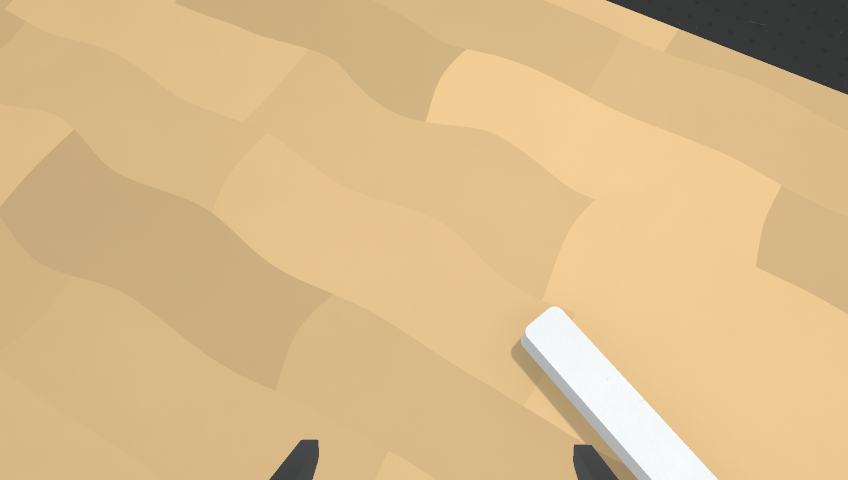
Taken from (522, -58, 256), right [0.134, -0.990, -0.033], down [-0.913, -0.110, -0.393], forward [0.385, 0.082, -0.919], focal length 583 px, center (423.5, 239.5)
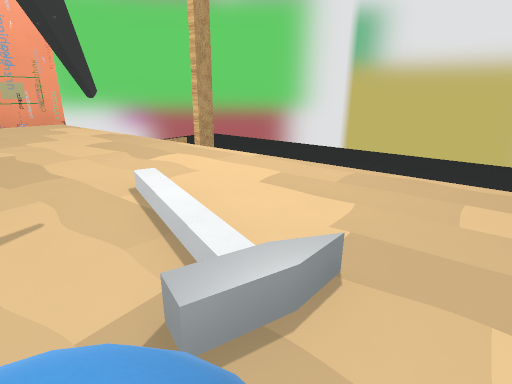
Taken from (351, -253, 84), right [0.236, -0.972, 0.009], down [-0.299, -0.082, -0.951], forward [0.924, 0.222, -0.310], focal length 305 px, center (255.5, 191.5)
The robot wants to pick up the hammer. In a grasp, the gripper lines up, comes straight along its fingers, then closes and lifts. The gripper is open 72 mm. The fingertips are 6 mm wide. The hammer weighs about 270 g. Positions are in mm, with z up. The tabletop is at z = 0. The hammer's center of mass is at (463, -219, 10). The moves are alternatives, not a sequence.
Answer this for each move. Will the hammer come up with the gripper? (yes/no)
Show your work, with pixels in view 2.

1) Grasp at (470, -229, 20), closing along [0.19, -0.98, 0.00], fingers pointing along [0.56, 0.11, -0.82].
Open fingertips: (184, 241) and (347, 246)
Their height above the table: 20 mm
Way in: clear.
The fingers overlap it by 4 mm from their tips.
They meet a corner or a slope.
That's too steep for friction to hold.
Answer: no

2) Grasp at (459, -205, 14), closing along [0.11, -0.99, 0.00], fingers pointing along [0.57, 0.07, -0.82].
Open fingertips: (125, 257) and (288, 269)
Their height above the table: 14 mm
Way in: a finger hits the hammer at (298, 264).
Answer: no
